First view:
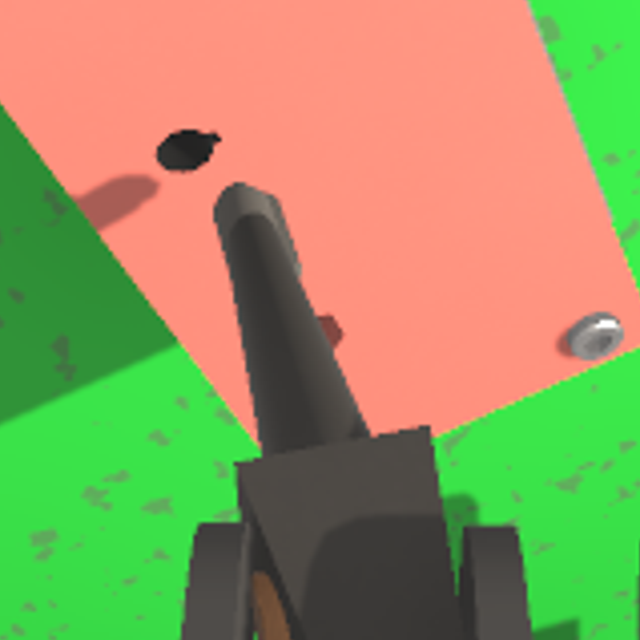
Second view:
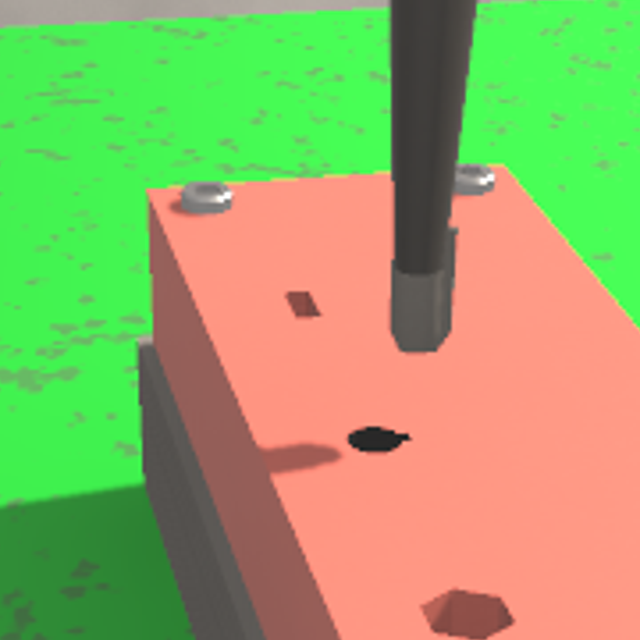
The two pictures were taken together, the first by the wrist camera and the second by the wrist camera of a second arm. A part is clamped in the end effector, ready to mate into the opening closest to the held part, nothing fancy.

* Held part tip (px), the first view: (237, 197)
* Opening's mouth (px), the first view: (184, 151)
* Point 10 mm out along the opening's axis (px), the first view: (207, 240)
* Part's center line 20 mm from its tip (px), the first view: (291, 372)
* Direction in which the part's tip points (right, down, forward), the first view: [-0.22, -0.51, 0.83]
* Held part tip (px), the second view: (414, 349)
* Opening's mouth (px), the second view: (374, 440)
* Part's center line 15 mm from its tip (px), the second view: (424, 158)
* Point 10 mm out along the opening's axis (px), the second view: (378, 327)
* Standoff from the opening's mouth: 8 mm
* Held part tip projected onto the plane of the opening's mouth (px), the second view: (410, 433)
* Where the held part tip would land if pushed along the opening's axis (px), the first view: (219, 130)
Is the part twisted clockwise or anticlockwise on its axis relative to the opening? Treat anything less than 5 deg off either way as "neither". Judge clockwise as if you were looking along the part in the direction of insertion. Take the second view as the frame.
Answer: Clockwise
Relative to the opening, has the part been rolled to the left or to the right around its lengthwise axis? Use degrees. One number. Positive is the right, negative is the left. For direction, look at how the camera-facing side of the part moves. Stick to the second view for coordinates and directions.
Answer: -21
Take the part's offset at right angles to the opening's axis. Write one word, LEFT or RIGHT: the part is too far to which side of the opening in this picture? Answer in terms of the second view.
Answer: RIGHT
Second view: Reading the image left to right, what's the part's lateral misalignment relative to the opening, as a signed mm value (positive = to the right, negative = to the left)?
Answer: +3 mm
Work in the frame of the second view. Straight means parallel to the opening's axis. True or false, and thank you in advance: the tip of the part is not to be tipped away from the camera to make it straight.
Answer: False
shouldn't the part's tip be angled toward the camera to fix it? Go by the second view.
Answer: no
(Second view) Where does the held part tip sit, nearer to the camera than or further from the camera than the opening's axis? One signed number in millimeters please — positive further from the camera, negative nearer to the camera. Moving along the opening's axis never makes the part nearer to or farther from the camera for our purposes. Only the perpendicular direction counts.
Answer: 1
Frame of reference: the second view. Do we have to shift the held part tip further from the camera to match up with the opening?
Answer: No
